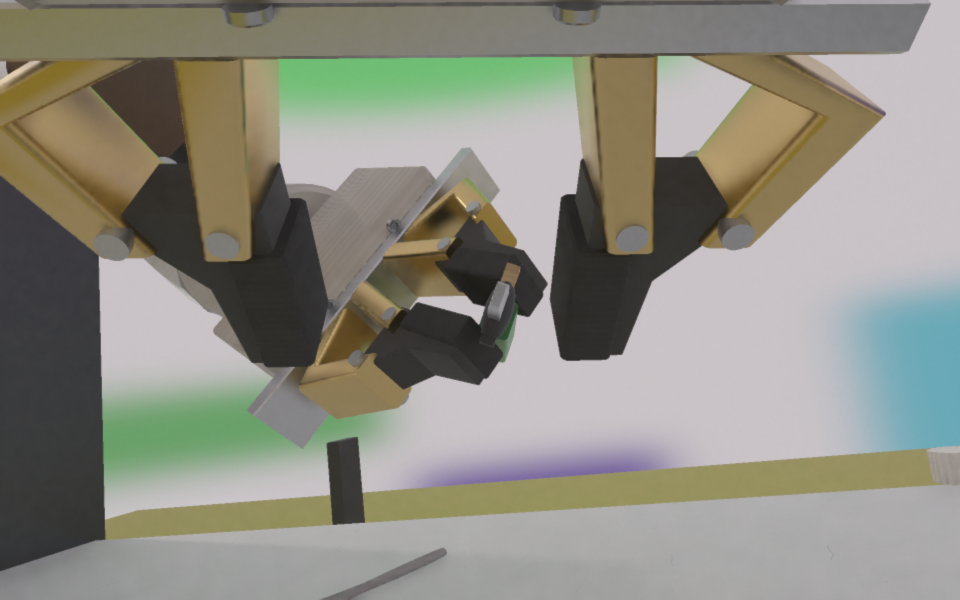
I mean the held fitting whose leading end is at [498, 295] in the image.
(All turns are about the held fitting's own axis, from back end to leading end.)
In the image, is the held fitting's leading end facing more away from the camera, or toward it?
Toward
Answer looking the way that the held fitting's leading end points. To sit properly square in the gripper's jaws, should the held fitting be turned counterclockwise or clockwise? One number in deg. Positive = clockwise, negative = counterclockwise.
-14
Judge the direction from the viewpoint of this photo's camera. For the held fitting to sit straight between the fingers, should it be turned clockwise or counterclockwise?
Clockwise
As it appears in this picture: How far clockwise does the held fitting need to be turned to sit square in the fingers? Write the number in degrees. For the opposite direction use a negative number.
14
